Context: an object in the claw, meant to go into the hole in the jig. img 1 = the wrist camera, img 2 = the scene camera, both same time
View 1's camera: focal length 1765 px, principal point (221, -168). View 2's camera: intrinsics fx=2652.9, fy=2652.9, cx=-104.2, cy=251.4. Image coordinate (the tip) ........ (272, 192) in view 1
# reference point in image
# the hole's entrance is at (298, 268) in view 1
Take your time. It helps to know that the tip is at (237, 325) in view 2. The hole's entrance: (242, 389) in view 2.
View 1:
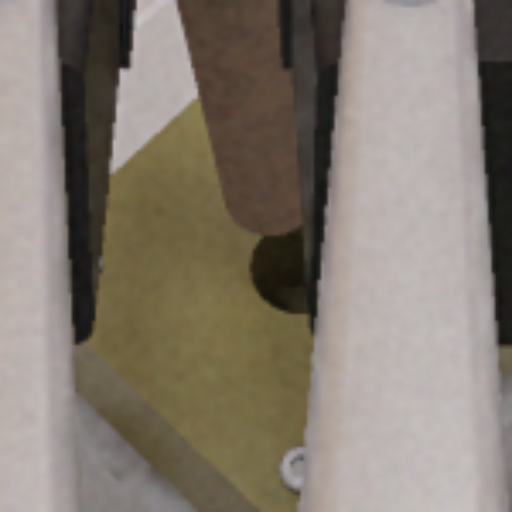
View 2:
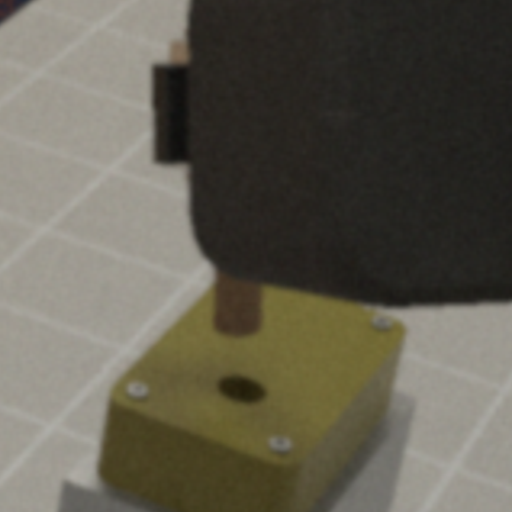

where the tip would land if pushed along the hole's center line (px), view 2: (225, 386)

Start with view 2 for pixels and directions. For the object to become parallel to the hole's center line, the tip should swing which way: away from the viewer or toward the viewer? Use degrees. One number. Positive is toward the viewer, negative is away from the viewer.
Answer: -1
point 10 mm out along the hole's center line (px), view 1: (301, 225)
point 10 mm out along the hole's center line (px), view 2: (250, 347)
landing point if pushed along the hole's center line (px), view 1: (269, 255)
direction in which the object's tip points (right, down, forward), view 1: [0.13, 0.68, 0.72]
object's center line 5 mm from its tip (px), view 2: (237, 303)

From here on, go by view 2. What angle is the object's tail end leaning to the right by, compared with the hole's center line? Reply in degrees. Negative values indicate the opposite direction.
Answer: -9

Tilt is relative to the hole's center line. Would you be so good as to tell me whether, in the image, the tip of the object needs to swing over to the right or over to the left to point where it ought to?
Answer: It needs to swing 9° over to the left.
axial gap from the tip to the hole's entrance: 14.5 mm
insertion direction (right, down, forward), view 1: [0.00, 0.62, 0.78]
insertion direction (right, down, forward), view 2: [-0.10, 0.86, 0.49]
